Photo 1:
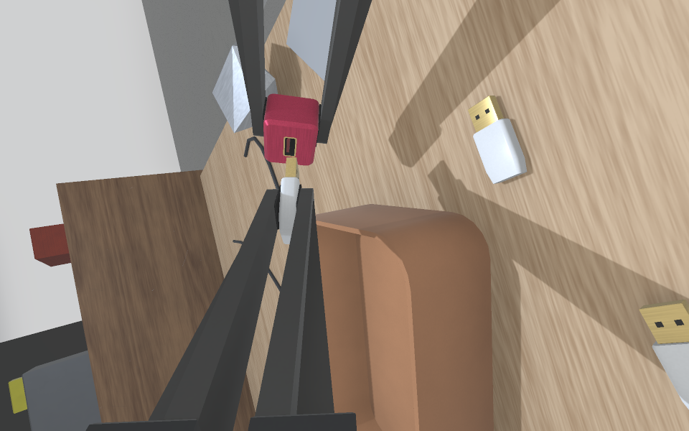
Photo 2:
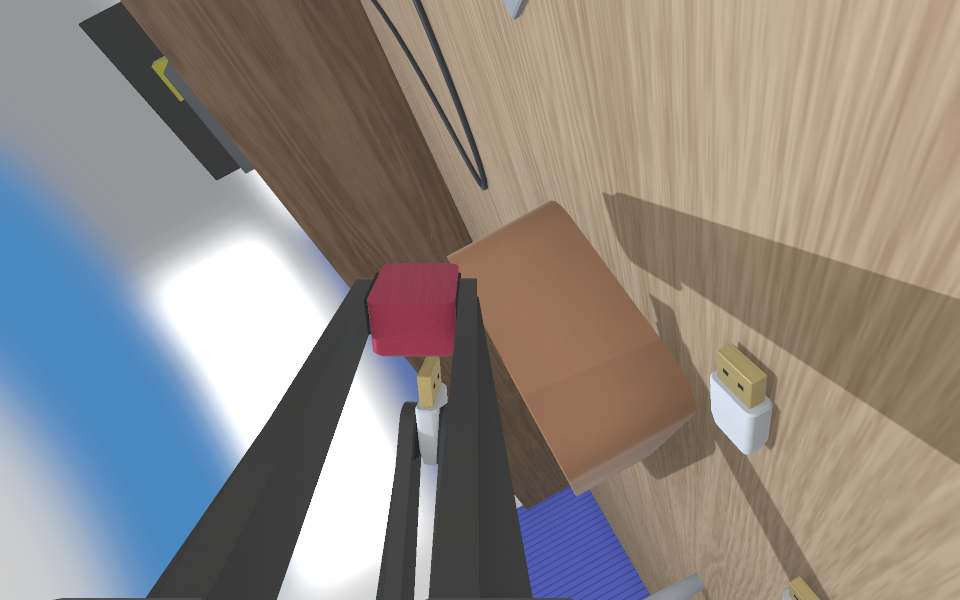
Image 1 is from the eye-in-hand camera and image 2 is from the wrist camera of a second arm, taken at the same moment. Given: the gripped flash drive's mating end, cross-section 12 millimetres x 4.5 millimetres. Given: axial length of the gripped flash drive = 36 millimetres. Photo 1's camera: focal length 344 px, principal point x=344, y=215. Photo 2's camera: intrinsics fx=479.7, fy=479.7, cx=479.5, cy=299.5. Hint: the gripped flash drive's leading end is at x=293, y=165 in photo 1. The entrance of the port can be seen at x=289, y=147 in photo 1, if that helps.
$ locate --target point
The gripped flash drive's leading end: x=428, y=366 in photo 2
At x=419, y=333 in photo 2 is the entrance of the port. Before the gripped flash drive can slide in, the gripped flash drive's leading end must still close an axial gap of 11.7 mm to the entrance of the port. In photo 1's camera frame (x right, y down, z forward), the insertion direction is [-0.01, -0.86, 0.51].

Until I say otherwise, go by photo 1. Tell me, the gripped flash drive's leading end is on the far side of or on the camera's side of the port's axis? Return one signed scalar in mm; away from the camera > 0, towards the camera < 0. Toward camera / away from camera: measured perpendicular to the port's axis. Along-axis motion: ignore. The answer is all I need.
-1
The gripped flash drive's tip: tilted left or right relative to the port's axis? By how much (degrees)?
2° left
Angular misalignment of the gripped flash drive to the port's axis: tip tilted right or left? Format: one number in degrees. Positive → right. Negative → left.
-2
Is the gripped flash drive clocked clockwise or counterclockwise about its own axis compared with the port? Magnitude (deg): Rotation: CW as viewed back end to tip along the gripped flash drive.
10° counterclockwise
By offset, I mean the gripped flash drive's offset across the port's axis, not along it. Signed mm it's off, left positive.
-2 mm
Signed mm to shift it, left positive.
2 mm
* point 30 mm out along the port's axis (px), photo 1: x=284, y=200
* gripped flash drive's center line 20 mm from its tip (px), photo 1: x=291, y=202
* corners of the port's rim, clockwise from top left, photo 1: x=285, y=137, x=295, y=138, x=294, y=156, x=284, y=155
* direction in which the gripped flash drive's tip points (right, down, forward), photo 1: [-0.04, -0.86, 0.50]
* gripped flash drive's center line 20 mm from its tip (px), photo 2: x=432, y=414
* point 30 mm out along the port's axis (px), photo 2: x=424, y=408
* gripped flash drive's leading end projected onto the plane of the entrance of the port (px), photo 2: x=426, y=335
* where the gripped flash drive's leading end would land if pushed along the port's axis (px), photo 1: x=294, y=146
